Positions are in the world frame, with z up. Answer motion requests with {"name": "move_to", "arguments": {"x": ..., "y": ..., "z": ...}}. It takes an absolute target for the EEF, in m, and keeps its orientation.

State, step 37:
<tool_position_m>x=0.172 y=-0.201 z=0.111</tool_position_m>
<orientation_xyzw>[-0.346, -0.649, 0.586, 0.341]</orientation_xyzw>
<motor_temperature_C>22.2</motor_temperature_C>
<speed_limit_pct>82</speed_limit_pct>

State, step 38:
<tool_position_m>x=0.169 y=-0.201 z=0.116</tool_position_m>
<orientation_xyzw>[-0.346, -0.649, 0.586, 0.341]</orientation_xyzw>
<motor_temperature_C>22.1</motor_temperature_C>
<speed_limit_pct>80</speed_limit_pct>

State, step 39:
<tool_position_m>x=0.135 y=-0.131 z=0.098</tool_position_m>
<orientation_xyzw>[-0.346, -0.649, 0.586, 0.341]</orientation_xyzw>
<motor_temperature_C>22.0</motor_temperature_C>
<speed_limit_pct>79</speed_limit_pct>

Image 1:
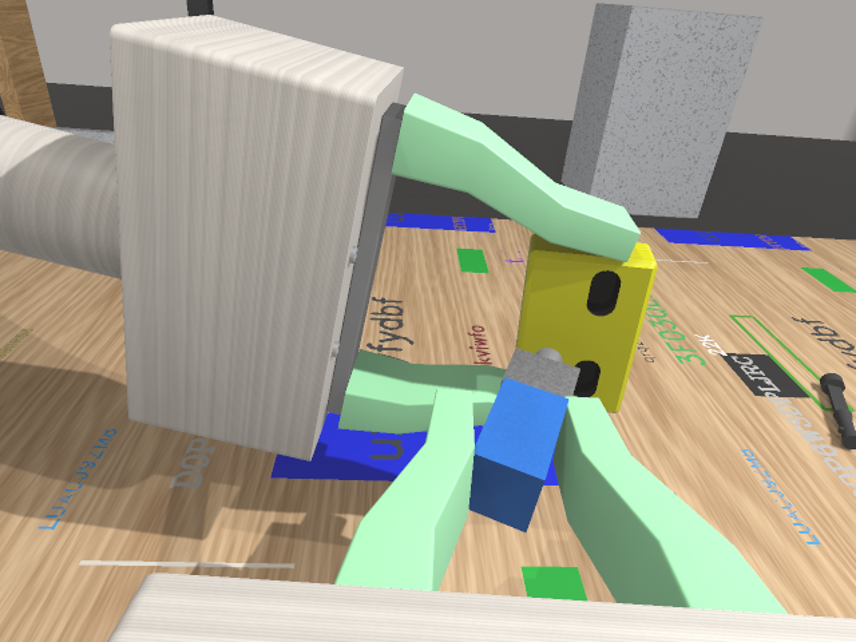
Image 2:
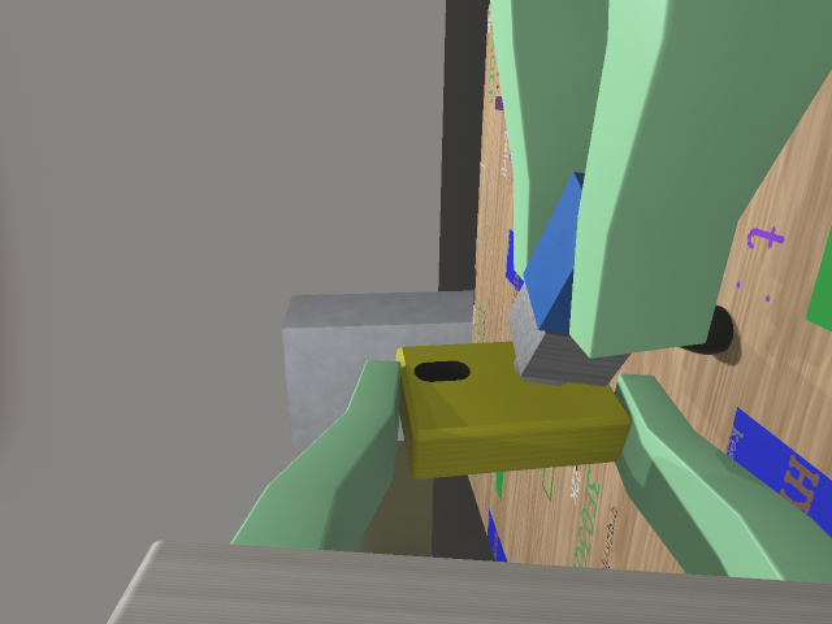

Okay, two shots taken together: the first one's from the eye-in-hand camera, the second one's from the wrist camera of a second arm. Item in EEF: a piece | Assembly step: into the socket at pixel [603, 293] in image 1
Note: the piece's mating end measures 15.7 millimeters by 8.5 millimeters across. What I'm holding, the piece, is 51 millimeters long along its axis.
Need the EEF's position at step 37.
x=0.172 y=-0.201 z=0.111

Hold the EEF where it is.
{"name": "move_to", "arguments": {"x": 0.135, "y": -0.131, "z": 0.098}}

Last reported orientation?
[-0.346, -0.649, 0.586, 0.341]
